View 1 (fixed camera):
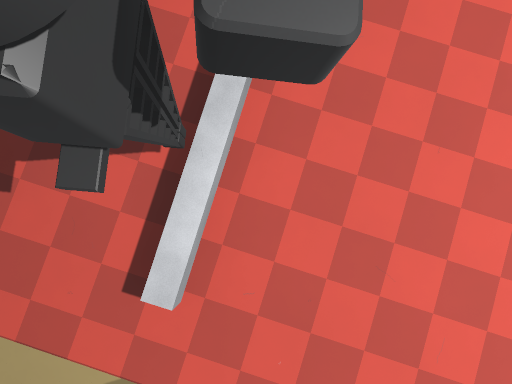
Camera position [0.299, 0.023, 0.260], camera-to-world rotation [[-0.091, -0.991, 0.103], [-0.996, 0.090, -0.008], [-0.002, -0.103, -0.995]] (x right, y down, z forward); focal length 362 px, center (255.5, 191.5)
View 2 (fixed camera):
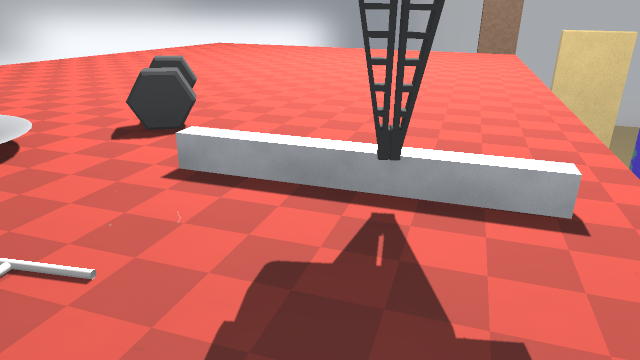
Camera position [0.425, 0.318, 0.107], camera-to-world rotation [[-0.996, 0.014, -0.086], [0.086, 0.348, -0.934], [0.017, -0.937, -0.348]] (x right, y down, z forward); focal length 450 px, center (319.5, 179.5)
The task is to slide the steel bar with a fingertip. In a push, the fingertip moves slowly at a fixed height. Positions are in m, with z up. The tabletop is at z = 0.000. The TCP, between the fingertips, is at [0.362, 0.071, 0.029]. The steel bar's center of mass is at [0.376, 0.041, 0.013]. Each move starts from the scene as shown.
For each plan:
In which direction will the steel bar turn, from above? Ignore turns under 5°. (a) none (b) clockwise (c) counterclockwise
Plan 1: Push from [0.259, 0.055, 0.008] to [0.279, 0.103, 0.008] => b
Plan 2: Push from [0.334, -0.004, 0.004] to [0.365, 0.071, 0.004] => b
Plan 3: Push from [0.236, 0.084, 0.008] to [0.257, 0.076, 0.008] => a
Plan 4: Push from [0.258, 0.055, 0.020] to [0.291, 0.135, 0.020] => b
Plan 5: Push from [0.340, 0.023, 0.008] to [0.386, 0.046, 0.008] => a
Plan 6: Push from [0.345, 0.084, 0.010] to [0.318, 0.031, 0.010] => c
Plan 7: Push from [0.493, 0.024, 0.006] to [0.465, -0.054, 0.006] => b
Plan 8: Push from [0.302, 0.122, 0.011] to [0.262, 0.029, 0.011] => c
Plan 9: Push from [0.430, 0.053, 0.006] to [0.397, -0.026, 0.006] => b
